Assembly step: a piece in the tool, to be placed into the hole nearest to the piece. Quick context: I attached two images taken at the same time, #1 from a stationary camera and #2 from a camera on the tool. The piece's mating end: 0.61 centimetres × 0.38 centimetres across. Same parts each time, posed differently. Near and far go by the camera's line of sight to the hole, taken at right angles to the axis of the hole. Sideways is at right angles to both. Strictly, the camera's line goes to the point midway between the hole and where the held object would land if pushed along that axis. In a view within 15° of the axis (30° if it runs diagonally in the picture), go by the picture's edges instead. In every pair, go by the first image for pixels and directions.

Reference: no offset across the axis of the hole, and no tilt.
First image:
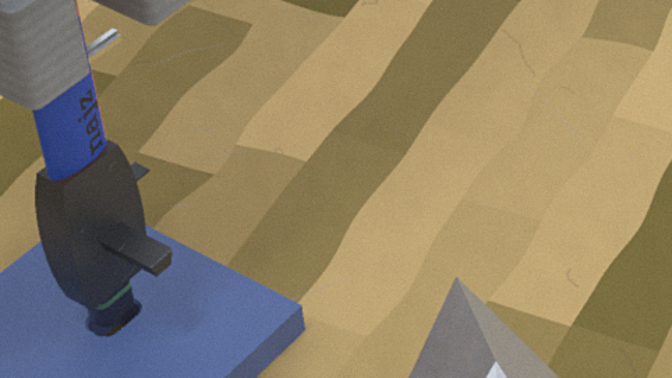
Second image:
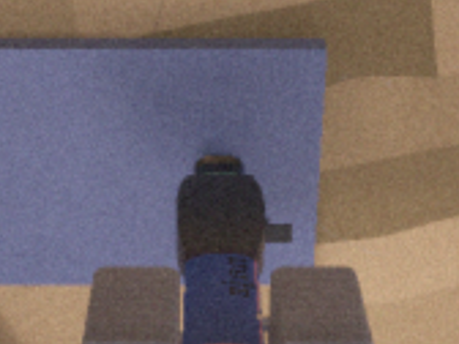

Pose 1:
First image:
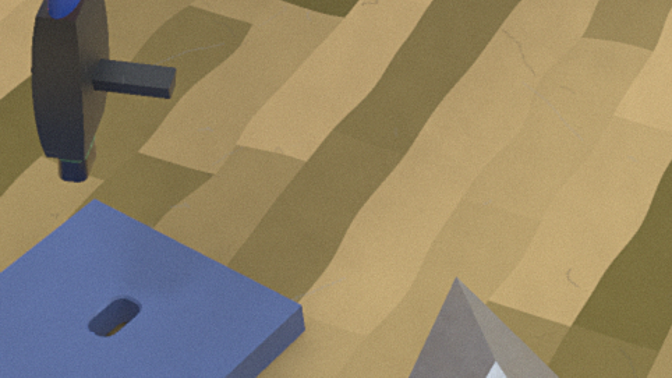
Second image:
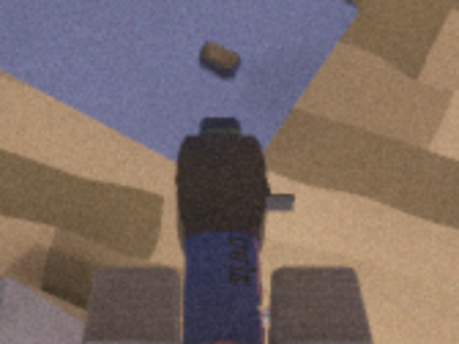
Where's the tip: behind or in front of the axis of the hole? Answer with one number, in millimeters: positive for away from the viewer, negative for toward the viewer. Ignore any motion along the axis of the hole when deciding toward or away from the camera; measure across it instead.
0
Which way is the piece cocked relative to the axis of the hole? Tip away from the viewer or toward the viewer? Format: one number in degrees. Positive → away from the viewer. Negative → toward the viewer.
3
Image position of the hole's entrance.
(113, 315)
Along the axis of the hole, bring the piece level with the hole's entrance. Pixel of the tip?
(112, 317)
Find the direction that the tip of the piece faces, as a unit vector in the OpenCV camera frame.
[-0.14, 0.79, 0.60]

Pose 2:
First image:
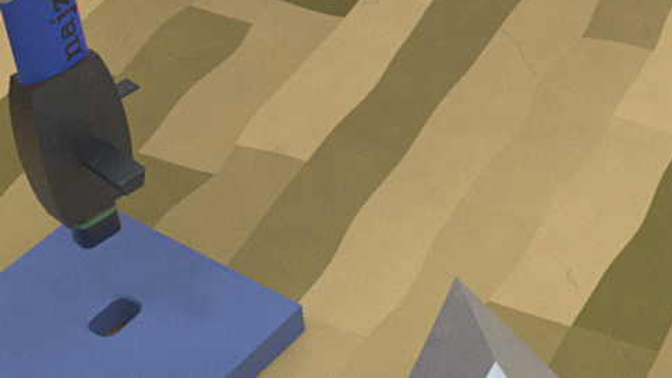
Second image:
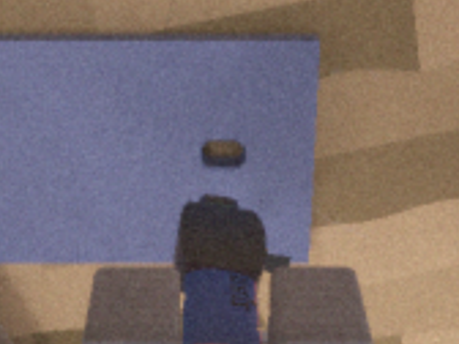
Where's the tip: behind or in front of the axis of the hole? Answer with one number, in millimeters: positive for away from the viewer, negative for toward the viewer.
-2
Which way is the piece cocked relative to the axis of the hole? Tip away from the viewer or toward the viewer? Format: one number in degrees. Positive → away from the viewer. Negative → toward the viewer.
-2
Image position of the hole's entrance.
(113, 315)
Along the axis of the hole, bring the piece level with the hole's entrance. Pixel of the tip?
(119, 326)
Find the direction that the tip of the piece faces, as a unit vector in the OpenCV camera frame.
[0.01, 0.81, 0.59]

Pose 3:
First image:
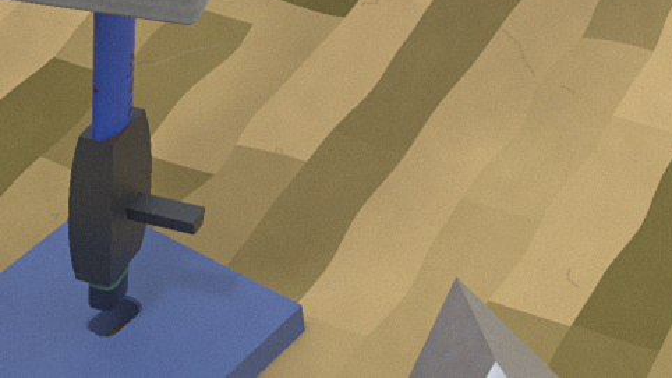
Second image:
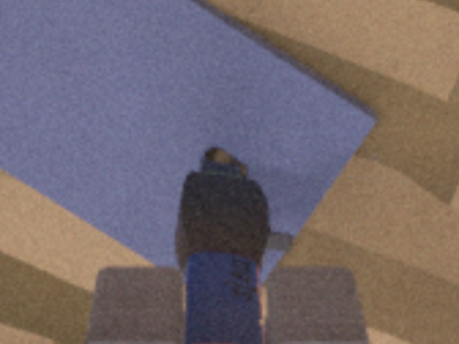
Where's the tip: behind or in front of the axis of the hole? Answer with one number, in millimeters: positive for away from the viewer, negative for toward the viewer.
0
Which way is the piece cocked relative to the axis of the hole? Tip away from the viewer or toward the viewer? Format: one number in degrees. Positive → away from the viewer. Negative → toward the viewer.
-7
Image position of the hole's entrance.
(113, 315)
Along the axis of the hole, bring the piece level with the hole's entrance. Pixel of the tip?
(112, 314)
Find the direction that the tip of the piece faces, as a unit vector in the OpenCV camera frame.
[-0.15, 0.88, 0.44]

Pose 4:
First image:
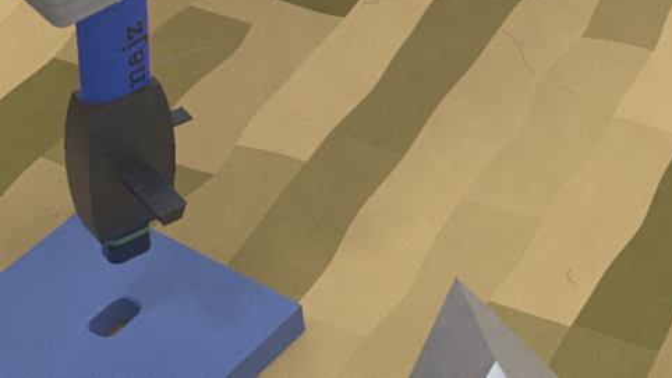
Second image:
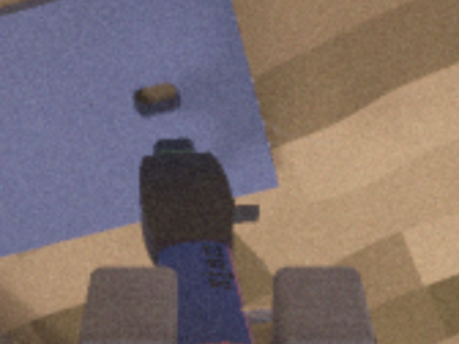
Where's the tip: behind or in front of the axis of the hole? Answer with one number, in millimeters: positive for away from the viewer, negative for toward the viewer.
-1
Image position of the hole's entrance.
(113, 315)
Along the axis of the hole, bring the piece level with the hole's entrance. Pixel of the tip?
(140, 316)
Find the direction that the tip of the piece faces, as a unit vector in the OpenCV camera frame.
[-0.12, 0.80, 0.58]

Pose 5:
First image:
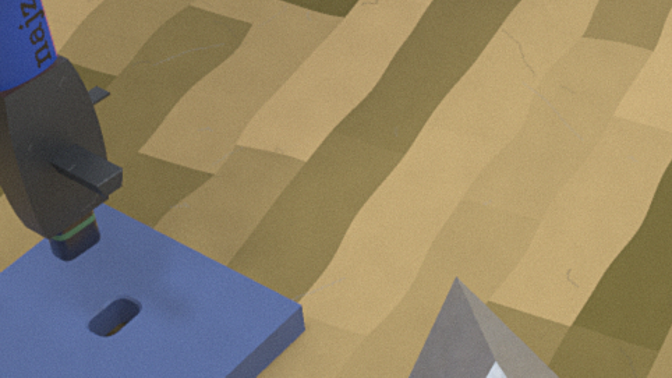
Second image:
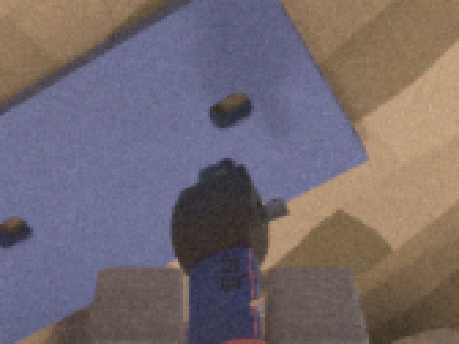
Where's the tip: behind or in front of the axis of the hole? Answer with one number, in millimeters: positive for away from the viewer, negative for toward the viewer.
-2
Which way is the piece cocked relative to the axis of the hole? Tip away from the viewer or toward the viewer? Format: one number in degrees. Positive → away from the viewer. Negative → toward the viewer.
-5
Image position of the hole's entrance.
(113, 315)
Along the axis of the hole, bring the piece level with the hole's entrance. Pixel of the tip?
(97, 332)
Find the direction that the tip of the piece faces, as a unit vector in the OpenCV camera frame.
[0.06, 0.83, 0.55]
